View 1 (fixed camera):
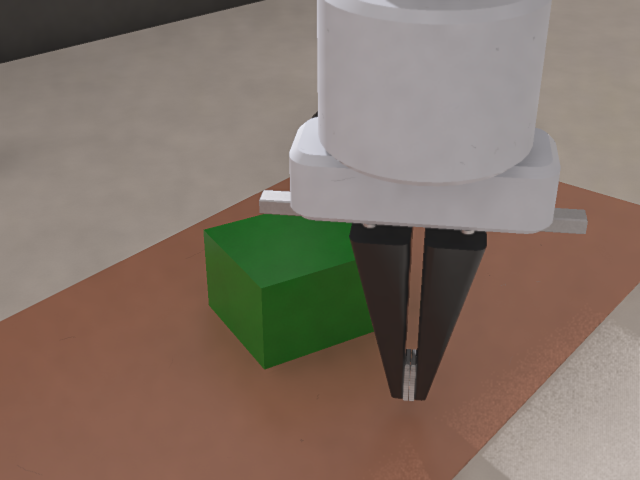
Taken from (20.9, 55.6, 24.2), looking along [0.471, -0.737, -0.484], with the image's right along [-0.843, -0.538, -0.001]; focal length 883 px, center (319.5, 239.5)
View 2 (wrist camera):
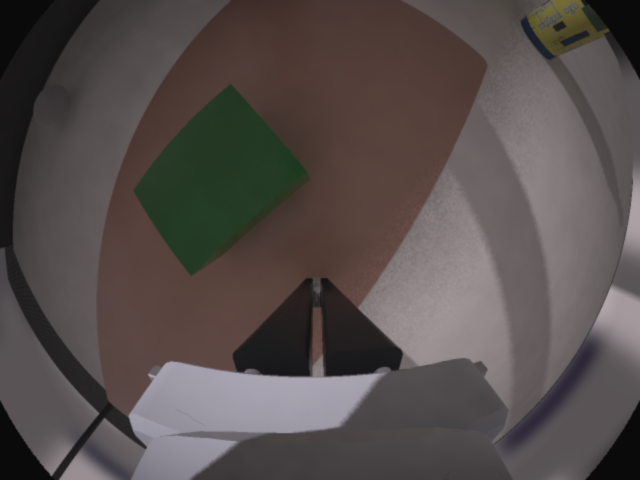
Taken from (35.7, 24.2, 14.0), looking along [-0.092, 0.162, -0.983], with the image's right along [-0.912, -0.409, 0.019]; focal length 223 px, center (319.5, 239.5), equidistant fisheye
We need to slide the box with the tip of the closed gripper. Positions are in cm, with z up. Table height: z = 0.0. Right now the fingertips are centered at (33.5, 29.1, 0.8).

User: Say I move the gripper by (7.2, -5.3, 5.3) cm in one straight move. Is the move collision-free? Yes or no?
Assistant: No

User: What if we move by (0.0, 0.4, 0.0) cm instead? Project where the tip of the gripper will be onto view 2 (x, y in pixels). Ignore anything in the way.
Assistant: (313, 291)

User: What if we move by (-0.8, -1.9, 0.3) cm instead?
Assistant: (341, 265)
